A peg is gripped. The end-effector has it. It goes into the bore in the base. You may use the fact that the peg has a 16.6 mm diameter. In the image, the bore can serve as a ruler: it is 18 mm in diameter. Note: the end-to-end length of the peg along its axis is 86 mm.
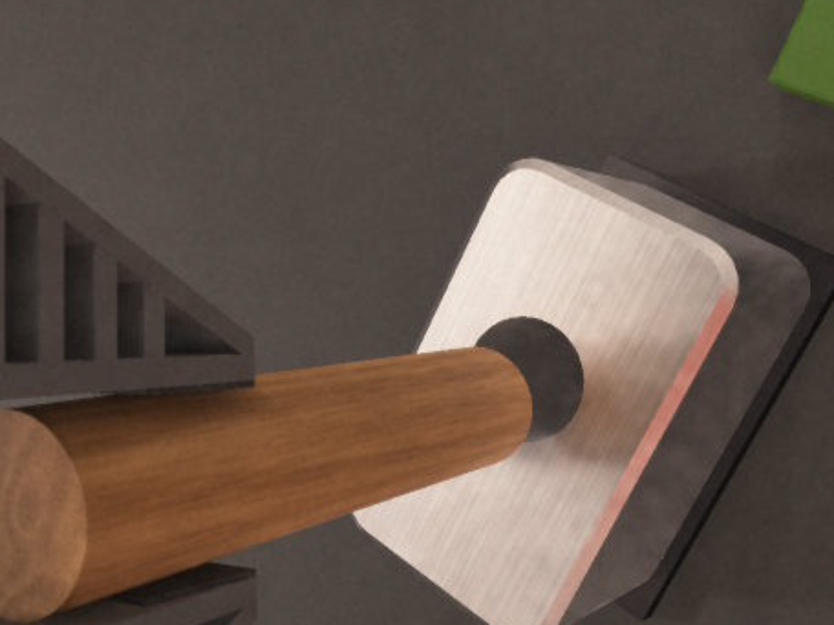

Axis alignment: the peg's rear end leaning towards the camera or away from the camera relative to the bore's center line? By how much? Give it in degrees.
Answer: 1 deg towards
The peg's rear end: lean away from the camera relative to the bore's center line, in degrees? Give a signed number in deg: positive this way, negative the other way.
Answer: -1
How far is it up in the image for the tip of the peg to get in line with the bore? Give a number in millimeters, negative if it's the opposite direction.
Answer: 2.8
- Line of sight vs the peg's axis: 26 deg
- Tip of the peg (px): (475,406)
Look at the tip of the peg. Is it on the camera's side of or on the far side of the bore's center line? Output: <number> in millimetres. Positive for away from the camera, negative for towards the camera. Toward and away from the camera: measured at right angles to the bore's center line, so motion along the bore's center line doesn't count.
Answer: 4.1
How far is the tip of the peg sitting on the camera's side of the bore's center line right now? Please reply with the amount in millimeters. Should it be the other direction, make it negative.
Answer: -4.1
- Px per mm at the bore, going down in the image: 7.0
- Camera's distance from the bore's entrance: 16.9 cm
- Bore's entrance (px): (523,379)
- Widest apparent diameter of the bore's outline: 126 px
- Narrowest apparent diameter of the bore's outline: 116 px
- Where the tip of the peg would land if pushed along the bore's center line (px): (500,402)
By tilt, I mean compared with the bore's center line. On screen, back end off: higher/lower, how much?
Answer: Lower, 2°
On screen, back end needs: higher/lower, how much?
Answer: Higher, 2°
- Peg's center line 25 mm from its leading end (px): (387,426)
